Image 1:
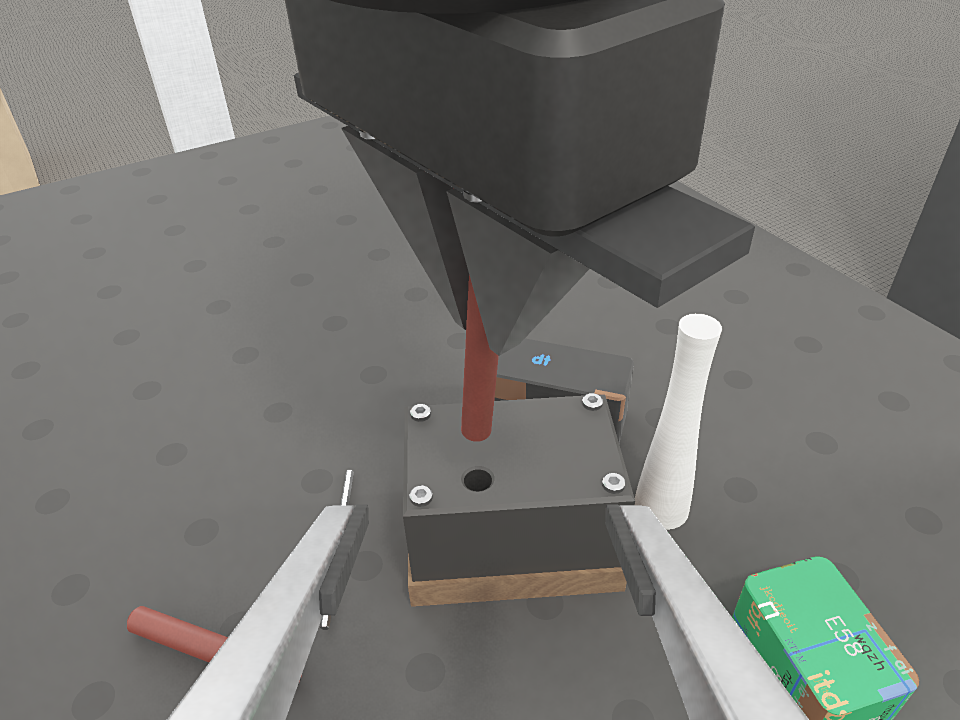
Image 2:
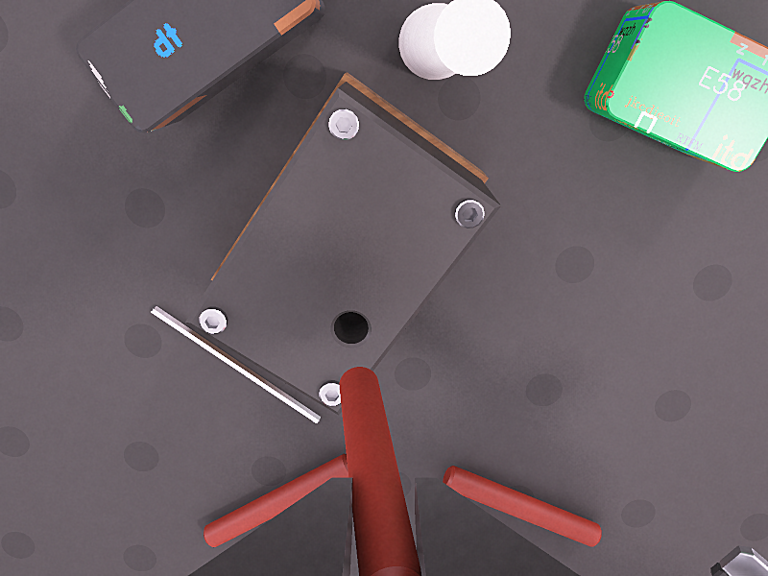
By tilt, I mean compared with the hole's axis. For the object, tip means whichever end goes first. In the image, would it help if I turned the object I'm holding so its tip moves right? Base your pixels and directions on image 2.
Yes

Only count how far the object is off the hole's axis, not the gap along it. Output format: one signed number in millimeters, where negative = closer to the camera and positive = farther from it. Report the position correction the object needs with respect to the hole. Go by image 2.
-1.8

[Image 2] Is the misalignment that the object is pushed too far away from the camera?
Yes

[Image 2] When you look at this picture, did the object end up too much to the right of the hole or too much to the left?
right

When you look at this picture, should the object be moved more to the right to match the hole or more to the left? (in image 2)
left

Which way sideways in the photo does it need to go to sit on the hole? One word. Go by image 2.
left
